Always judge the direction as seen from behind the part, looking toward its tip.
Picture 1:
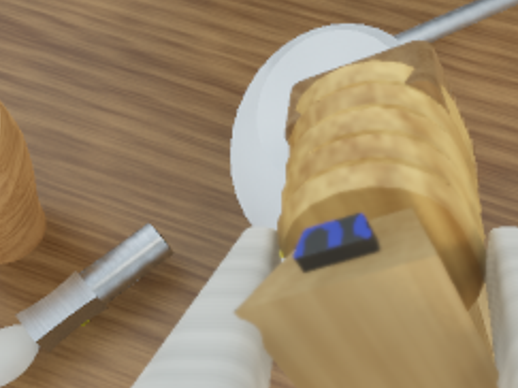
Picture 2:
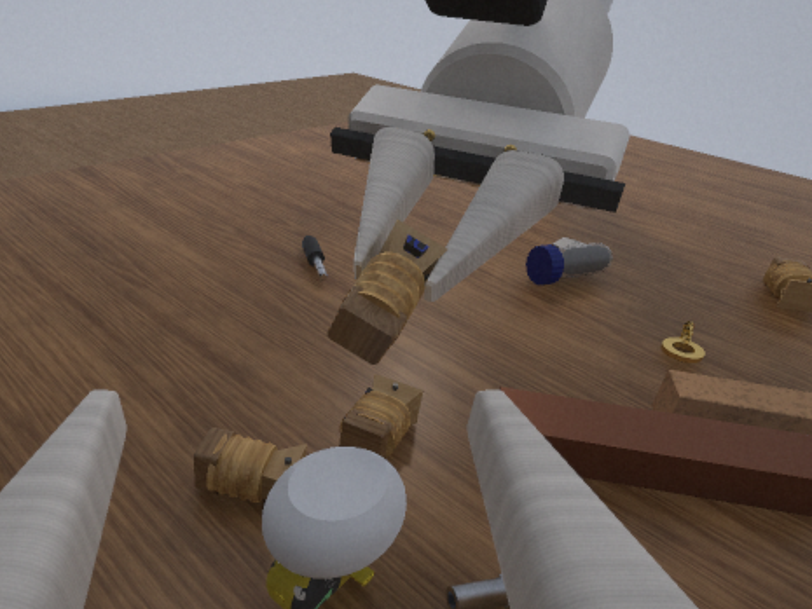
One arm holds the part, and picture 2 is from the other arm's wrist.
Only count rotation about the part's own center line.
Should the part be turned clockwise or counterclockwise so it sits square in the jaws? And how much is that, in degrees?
22° clockwise

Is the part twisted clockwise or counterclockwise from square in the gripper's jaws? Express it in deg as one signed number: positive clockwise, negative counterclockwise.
-22
